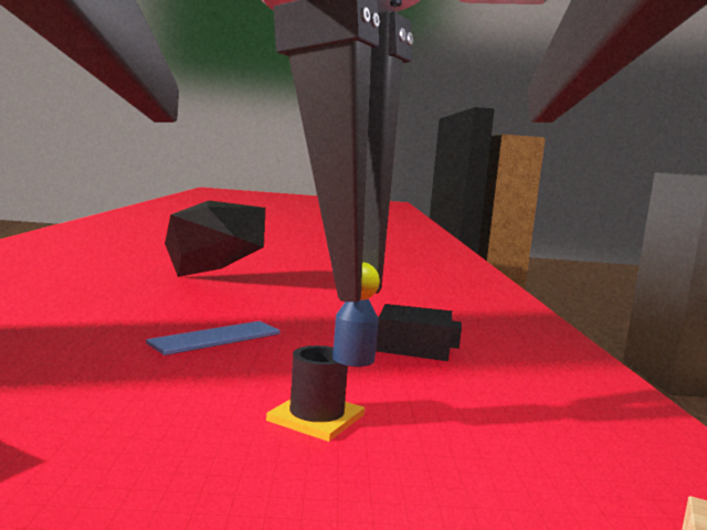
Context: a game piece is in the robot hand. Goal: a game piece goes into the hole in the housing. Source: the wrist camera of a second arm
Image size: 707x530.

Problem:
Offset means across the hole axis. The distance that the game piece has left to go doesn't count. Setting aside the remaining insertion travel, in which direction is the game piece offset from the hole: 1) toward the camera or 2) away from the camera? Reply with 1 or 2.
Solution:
1
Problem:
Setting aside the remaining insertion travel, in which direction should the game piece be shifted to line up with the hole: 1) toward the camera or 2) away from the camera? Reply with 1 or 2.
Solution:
2
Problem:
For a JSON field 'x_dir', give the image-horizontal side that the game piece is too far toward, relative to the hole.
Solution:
right
